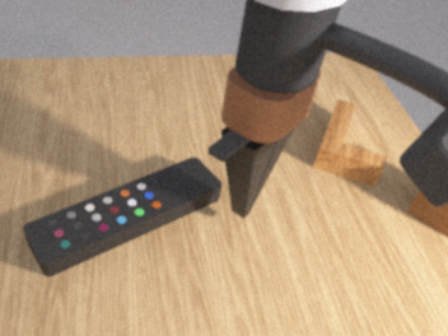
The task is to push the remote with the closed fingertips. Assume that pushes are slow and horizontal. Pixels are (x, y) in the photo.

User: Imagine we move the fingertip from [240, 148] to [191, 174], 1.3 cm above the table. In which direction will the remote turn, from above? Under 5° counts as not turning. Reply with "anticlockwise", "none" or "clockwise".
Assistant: none

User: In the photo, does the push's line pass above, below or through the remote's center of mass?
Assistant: Through it

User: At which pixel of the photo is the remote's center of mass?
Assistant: [127, 211]
